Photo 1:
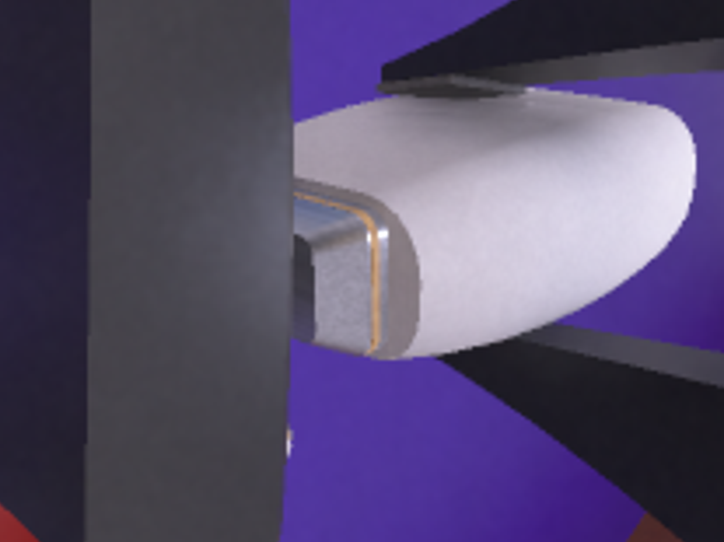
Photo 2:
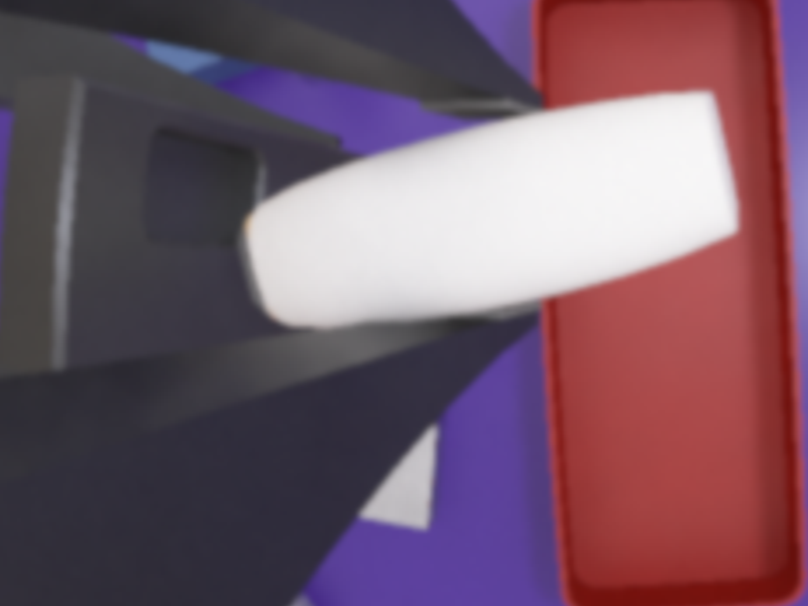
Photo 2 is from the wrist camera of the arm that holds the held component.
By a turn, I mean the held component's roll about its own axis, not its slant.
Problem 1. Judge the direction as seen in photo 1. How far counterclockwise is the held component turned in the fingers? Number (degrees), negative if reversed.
-9

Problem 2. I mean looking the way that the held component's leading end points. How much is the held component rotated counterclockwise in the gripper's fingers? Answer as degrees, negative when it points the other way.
9
